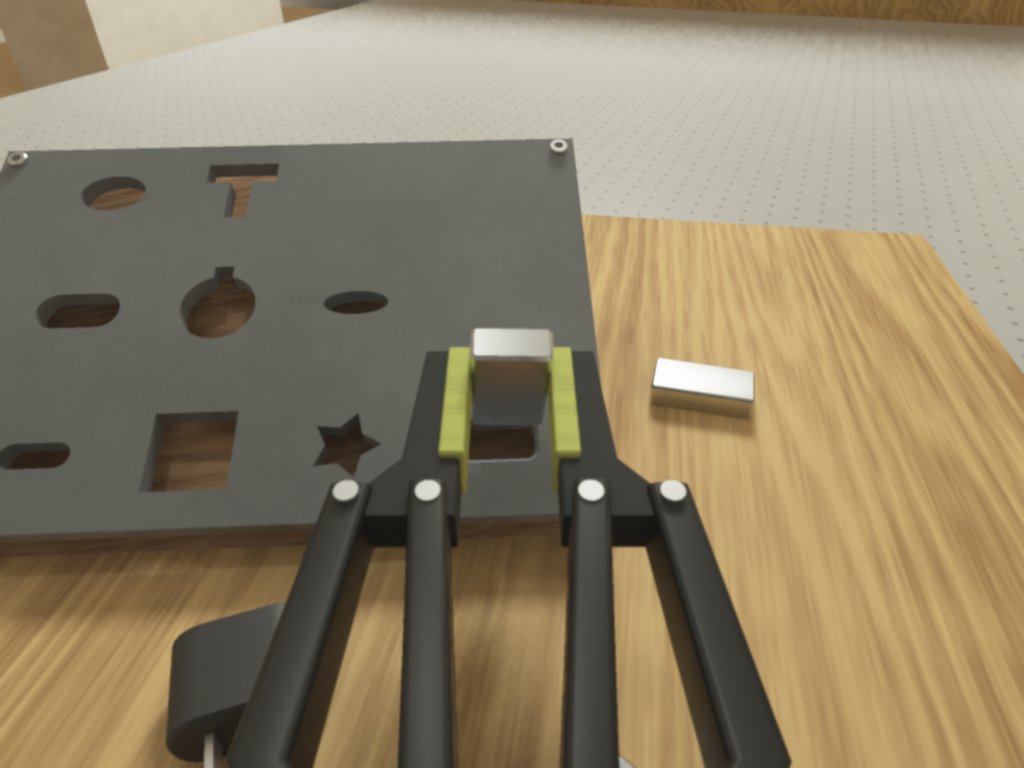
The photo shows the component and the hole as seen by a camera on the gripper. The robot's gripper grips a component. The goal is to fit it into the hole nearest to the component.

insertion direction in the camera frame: [-0.01, 0.46, 0.89]

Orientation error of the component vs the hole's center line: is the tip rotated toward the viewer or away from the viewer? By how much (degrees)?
toward, 2 degrees

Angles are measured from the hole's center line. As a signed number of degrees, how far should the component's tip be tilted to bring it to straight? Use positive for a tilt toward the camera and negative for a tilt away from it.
-2°

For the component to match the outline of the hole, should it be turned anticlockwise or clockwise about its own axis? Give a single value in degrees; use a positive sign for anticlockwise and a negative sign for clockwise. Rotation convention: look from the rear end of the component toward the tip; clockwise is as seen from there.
2
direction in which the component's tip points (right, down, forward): [-0.03, 0.48, 0.87]

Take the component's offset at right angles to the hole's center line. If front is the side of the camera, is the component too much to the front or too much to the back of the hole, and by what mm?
Too much to the back, 3.1 mm.

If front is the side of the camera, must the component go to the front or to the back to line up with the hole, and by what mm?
To the front, 3.1 mm.
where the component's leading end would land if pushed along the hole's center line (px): (507,428)
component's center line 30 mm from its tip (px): (511,350)
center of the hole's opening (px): (497,439)

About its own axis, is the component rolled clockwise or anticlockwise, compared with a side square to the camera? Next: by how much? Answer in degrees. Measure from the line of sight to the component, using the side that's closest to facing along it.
anticlockwise, 3 degrees
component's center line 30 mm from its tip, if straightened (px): (508,353)
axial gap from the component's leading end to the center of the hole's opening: 10.9 mm
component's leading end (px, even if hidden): (507,411)
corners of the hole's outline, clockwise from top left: (459,422), (534,420), (536,456), (460,459)

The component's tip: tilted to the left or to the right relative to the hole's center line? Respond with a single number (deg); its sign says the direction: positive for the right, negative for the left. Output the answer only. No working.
-1
